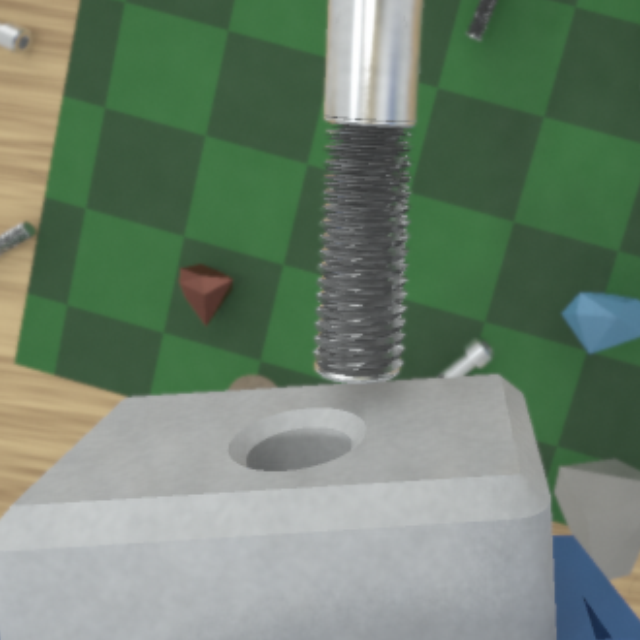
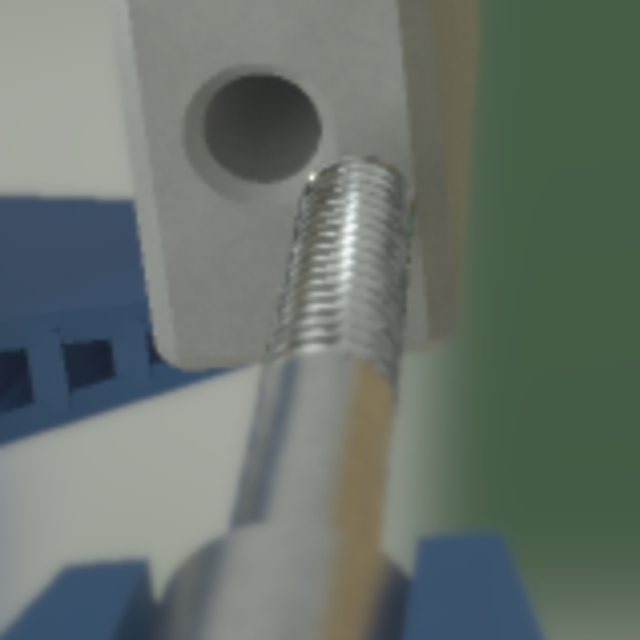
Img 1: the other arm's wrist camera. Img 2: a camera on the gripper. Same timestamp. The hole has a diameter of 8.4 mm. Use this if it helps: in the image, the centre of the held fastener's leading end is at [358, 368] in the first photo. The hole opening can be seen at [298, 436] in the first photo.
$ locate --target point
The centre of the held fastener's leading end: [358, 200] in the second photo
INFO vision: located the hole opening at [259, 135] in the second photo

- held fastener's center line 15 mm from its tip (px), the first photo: [366, 200]
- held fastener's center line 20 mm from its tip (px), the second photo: [328, 388]
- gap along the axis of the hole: 2.8 mm
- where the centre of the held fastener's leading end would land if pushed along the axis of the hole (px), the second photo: [362, 183]
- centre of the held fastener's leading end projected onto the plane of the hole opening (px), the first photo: [360, 398]
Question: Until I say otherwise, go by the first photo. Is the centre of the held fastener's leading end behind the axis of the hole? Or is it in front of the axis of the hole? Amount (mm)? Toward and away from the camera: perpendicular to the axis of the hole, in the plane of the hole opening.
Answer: 5.9 mm behind
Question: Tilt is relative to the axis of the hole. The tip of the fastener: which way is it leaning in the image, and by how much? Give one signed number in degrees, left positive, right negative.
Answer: 7.1°
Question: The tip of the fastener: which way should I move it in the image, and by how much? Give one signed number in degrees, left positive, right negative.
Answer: -7.1°
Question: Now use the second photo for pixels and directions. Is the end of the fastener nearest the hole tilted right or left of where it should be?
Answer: left
